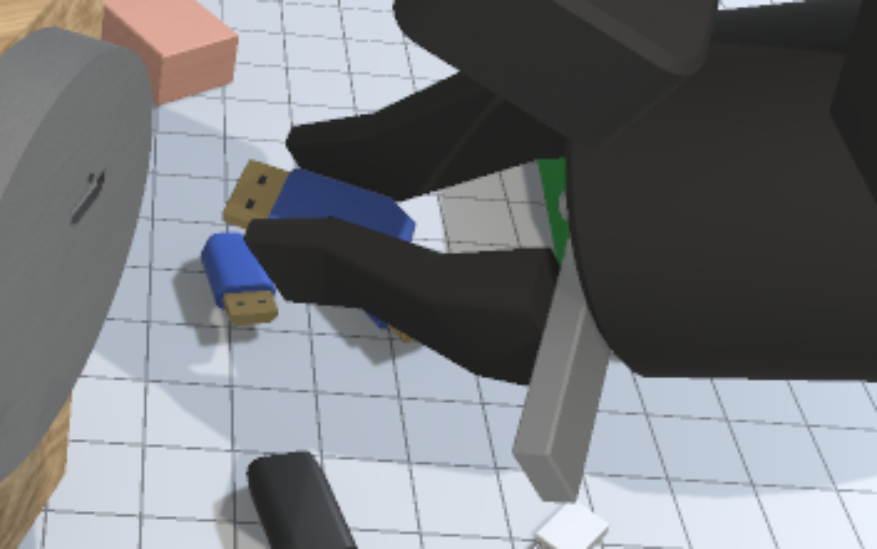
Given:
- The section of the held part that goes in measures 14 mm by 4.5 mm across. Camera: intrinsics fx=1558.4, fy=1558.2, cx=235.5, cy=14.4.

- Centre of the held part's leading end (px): [235, 192]
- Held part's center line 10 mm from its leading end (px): [284, 208]
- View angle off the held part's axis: 77.2°
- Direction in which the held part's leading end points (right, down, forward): [-0.93, -0.28, 0.25]
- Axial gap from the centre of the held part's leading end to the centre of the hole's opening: 26 mm
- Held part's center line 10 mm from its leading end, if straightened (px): [284, 208]
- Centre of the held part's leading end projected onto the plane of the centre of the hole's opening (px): [114, 152]
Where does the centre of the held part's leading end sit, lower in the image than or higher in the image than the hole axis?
Higher
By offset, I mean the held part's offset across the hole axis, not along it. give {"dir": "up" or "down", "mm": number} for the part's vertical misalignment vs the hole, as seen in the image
{"dir": "up", "mm": 10}
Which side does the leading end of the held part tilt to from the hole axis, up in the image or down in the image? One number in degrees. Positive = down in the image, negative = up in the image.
-0.3
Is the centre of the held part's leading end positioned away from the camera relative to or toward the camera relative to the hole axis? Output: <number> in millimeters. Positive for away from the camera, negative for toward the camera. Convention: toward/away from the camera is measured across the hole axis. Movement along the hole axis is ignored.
6
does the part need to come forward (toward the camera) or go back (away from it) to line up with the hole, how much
forward, 6 mm
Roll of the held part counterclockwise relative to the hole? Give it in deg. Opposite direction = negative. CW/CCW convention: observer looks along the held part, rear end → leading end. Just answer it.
17.2
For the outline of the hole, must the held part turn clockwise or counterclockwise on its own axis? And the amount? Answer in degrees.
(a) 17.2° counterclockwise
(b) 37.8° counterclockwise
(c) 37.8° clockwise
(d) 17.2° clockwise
d
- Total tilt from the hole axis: 0.4°
